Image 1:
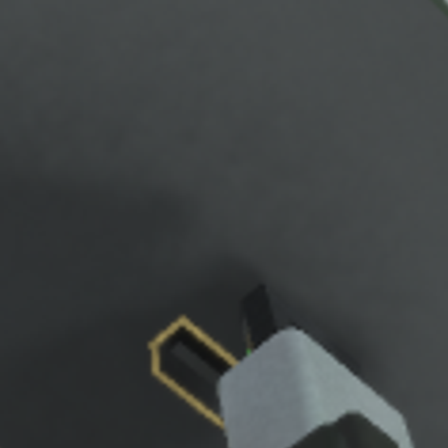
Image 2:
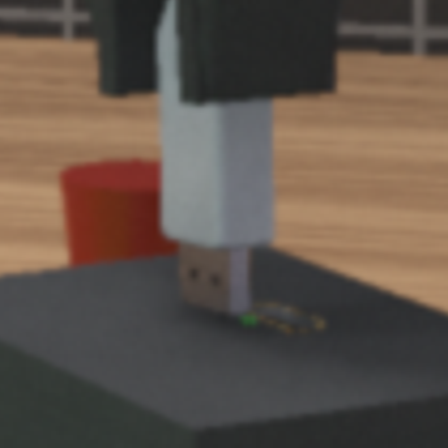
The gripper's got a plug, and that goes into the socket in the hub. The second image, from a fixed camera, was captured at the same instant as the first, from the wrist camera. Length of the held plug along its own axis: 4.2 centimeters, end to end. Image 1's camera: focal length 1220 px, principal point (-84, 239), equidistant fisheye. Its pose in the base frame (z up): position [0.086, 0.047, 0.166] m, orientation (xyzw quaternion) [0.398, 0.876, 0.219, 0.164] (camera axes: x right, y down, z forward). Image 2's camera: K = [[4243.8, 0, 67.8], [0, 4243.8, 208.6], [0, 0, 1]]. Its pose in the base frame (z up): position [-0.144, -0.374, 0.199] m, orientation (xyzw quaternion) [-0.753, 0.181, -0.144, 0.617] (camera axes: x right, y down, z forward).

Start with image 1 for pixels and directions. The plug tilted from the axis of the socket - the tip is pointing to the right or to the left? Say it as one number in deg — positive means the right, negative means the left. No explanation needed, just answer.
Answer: -2
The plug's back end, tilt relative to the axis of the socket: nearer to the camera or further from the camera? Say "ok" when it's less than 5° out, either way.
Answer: ok
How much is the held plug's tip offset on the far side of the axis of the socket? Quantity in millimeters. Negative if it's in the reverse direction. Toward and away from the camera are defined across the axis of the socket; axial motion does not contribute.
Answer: -5.6
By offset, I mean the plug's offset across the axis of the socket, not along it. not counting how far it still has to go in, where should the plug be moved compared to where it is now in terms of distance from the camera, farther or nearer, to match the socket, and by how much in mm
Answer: farther, 5.6 mm
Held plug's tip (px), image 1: (294, 336)
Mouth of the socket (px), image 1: (215, 383)
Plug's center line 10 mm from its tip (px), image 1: (314, 409)
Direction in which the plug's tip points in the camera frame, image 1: [0.07, -0.55, 0.83]
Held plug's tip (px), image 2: (220, 307)
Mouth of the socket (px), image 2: (284, 317)
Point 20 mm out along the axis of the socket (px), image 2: (285, 170)
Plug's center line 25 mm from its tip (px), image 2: (216, 119)
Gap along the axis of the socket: 2.5 mm
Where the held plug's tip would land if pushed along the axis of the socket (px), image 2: (220, 325)
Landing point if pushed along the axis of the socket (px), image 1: (290, 320)
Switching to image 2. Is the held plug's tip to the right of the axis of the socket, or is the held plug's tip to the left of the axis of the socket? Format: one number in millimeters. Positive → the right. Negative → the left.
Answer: -8.5
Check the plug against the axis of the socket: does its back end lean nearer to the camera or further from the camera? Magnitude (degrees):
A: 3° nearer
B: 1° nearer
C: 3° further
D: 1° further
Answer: C
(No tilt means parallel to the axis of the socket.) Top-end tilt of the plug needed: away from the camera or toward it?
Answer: The top end needs tilting 3° toward the camera.
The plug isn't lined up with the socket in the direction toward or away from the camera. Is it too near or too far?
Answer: Too near
